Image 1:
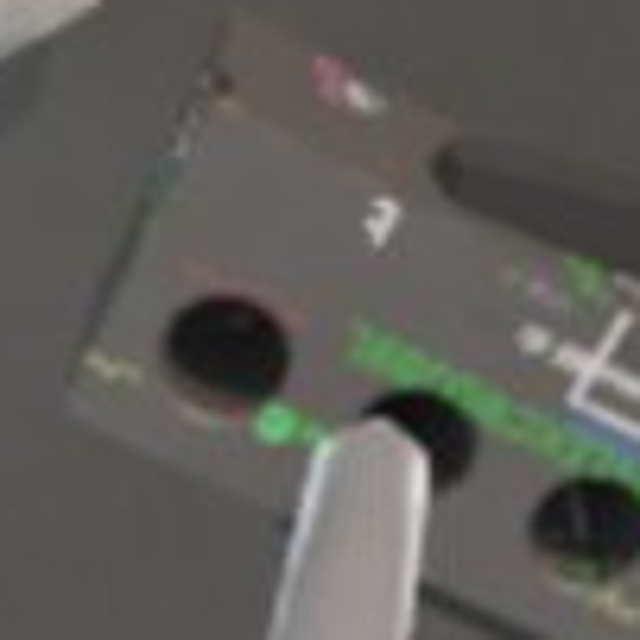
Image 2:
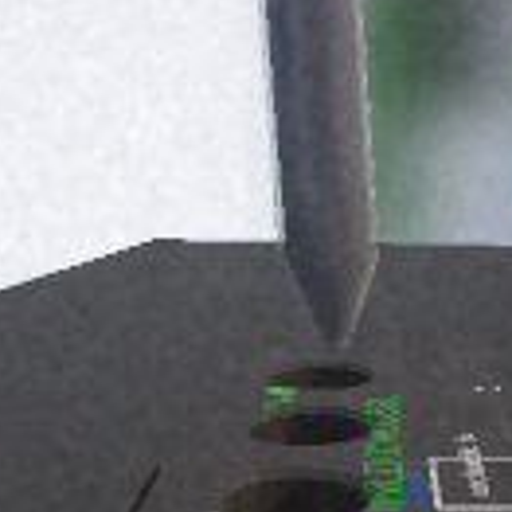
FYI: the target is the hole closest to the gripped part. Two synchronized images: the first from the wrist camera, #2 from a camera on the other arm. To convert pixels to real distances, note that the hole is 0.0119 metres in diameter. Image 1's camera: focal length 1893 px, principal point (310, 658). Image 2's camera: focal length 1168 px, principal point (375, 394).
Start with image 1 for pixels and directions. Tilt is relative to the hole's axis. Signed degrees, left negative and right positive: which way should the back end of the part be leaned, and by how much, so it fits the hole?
+6°
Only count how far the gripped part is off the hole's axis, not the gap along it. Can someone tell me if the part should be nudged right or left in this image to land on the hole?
It should be nudged right.
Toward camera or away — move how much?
5 mm away from the camera.
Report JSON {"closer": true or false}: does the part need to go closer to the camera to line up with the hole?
{"closer": false}
